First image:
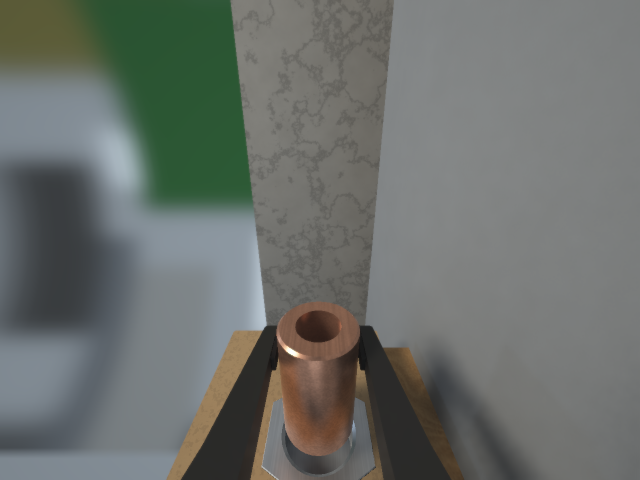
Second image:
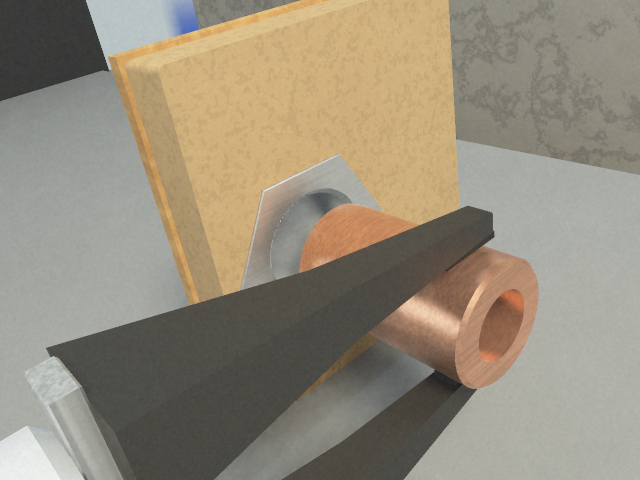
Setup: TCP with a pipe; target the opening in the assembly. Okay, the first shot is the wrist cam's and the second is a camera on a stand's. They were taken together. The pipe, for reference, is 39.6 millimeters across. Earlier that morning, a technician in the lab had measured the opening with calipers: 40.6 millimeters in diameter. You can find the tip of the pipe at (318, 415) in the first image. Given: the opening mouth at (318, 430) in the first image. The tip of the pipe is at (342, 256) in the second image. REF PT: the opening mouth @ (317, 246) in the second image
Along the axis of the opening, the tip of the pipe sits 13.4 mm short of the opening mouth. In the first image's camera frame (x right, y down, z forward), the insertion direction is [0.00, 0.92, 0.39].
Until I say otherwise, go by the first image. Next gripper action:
It's lined up and straight, so push it straight in.
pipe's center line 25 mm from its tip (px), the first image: (318, 385)
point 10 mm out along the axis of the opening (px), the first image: (318, 419)
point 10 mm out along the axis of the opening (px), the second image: (335, 254)
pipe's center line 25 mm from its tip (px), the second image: (393, 278)
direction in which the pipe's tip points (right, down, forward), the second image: [-0.65, -0.27, 0.71]
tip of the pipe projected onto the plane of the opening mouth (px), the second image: (317, 246)
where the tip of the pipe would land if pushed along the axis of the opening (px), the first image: (318, 430)
